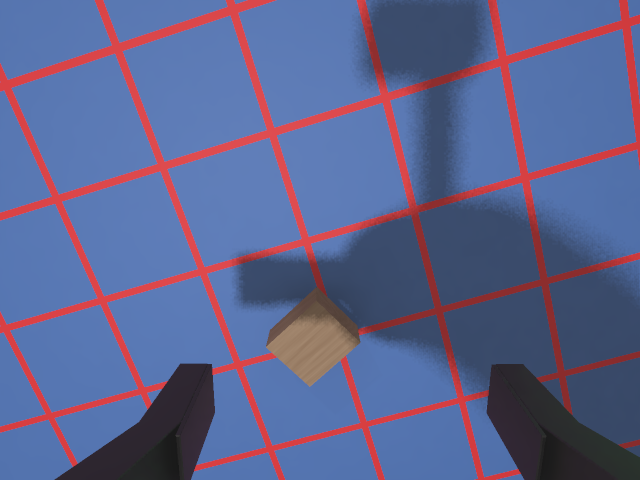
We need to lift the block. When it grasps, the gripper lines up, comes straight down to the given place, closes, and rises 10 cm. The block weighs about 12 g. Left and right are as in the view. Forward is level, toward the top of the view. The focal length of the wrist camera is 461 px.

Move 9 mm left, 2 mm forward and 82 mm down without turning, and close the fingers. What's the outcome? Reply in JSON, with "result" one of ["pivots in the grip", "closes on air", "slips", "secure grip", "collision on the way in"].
{"result": "slips"}

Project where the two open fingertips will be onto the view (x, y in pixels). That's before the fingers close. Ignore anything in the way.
[232, 291] and [411, 291]

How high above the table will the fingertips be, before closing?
10 mm
